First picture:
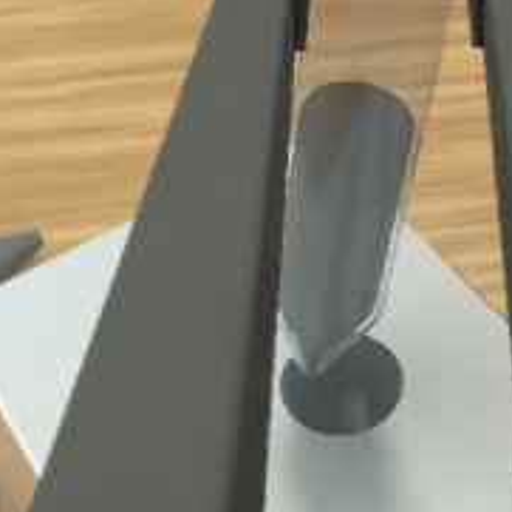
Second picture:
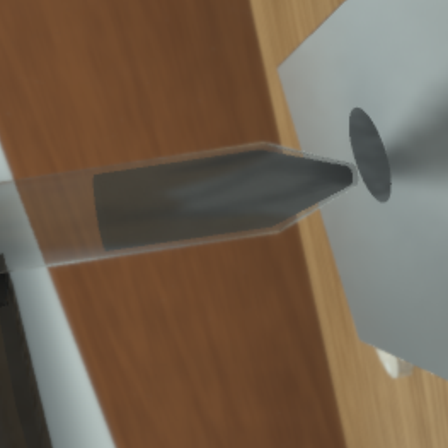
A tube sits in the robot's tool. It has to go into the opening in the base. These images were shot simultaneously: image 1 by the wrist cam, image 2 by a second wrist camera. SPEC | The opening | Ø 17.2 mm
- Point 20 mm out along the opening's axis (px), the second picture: [253, 186]
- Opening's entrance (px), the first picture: [341, 381]
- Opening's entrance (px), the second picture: [369, 155]

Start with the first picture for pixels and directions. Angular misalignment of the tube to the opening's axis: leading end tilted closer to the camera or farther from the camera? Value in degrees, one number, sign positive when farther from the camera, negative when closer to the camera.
2

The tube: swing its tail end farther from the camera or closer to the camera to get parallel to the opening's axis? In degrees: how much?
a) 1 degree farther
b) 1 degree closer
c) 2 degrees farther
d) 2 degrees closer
c
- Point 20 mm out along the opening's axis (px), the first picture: [337, 280]
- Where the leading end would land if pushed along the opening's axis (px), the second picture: [367, 171]
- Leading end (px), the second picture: [353, 174]
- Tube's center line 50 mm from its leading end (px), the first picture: [362, 89]

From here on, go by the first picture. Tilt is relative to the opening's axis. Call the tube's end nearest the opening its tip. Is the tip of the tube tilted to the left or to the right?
The tip is tilted to the left.
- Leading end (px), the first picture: [311, 362]
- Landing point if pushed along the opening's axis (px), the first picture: [312, 374]

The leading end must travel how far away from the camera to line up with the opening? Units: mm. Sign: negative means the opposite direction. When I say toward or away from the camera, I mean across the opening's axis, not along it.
-2
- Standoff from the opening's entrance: 2 mm
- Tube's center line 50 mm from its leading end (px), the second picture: [73, 216]

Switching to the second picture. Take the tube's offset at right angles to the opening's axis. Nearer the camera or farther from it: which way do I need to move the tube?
Nearer the camera.

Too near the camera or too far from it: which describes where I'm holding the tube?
Too far from it.
